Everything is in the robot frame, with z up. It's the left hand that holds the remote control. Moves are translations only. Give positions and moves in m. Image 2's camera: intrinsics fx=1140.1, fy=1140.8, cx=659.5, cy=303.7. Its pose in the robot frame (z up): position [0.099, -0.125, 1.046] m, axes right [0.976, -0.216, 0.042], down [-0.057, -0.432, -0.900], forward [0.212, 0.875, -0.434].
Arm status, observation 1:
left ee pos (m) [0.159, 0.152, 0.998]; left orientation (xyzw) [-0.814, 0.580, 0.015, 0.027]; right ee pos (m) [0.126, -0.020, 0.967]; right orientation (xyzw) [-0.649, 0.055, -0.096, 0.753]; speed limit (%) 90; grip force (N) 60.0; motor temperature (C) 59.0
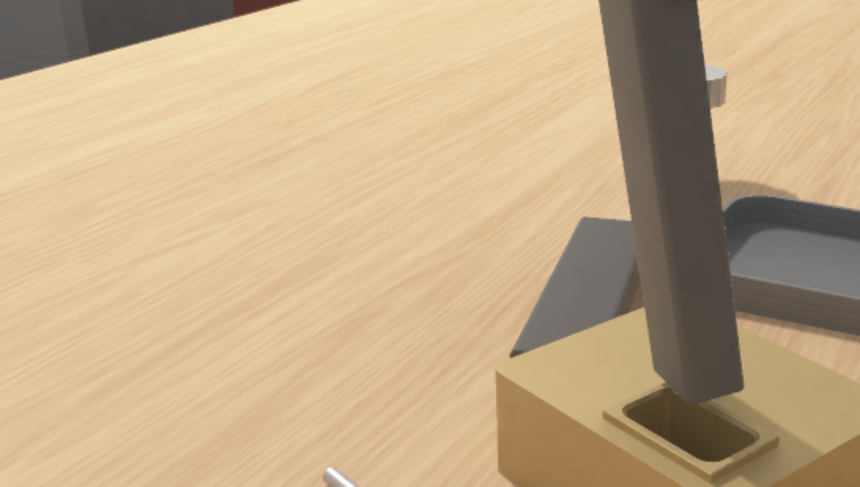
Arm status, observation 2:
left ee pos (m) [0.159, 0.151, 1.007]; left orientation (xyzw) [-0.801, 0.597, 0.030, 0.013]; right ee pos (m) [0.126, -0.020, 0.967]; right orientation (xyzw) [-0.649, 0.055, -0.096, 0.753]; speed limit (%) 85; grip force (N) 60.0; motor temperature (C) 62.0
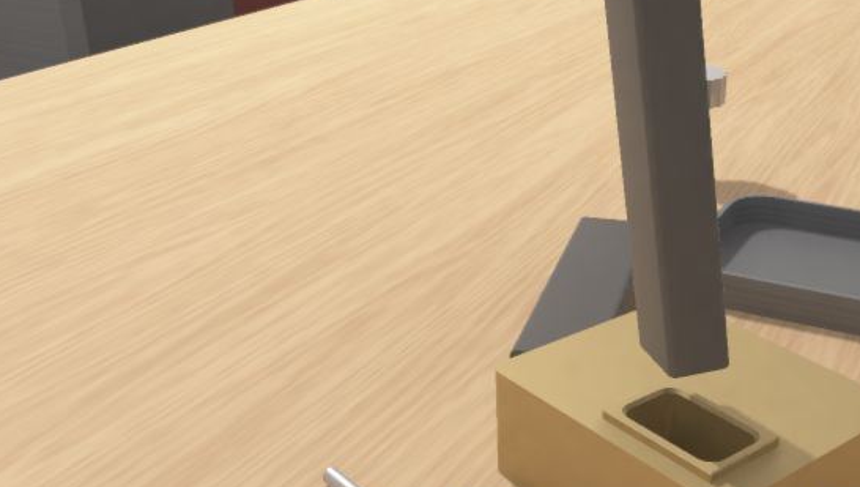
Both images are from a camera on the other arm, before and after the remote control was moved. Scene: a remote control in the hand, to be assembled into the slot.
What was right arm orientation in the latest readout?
[-0.649, 0.055, -0.096, 0.753]
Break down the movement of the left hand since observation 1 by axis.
[0.000, -0.001, 0.009]
